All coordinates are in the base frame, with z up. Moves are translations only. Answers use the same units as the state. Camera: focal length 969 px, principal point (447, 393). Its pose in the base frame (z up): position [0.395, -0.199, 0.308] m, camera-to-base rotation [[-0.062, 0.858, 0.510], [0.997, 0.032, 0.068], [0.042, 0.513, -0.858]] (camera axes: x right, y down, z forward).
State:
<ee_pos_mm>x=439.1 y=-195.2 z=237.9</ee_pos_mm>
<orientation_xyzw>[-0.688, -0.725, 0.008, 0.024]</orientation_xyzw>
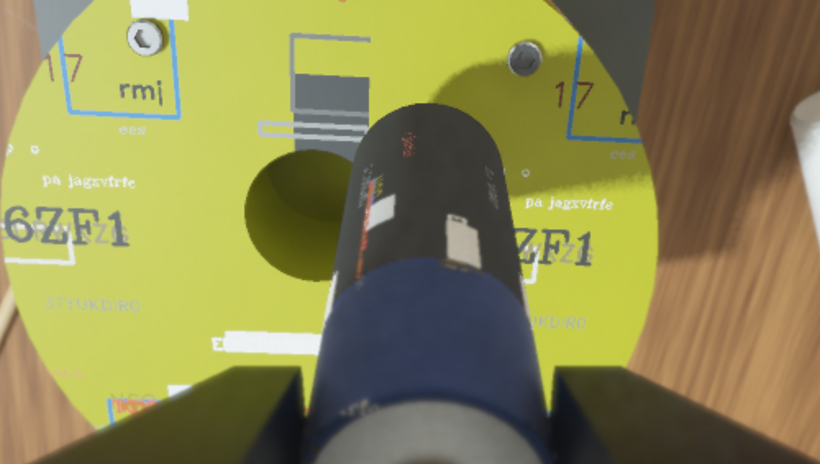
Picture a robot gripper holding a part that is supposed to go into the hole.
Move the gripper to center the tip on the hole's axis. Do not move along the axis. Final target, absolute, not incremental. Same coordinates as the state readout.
x=451.2 y=-212.0 z=237.9
